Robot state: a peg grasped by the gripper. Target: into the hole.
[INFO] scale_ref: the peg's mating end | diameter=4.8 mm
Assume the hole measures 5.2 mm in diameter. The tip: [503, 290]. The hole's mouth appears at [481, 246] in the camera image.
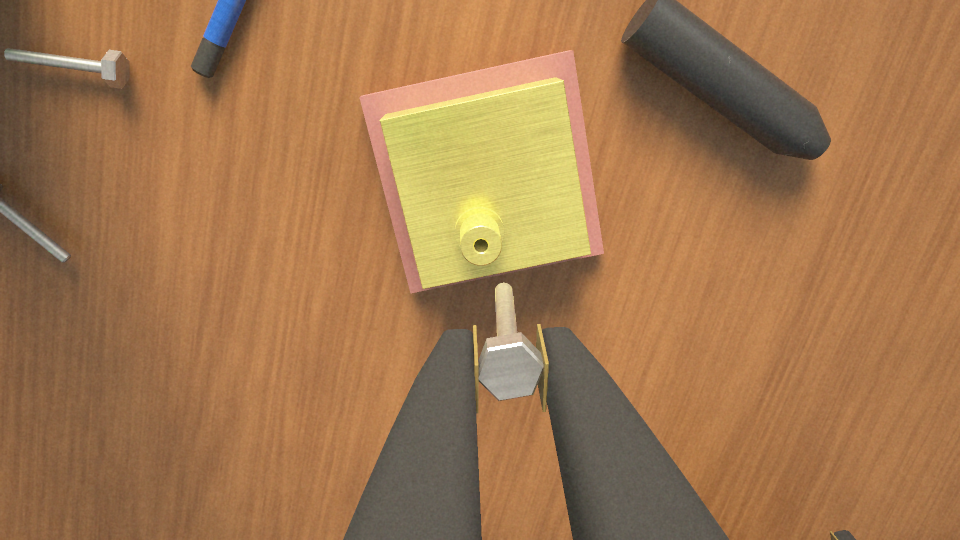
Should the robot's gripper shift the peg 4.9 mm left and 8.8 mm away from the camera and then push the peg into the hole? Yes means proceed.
No. Swing the peg's back end 2° right, pivoting on its tip. Then make that move, and slide it straight in.

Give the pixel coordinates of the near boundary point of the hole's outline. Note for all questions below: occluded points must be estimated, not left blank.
[480, 239]

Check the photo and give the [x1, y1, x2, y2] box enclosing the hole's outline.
[474, 239, 488, 252]

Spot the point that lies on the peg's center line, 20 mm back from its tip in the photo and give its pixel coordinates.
[506, 321]

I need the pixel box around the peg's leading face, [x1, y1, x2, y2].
[497, 284, 510, 296]

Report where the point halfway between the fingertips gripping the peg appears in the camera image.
[506, 347]

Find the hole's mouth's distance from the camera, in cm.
24.7 cm

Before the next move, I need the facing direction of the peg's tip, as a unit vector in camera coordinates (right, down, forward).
[0.00, -0.35, 0.94]

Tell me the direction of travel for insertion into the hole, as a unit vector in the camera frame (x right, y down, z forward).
[-0.03, -0.33, 0.94]

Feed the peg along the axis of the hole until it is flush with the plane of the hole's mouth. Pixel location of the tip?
[490, 221]

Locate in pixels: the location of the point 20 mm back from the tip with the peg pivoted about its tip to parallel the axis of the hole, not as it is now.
[509, 319]
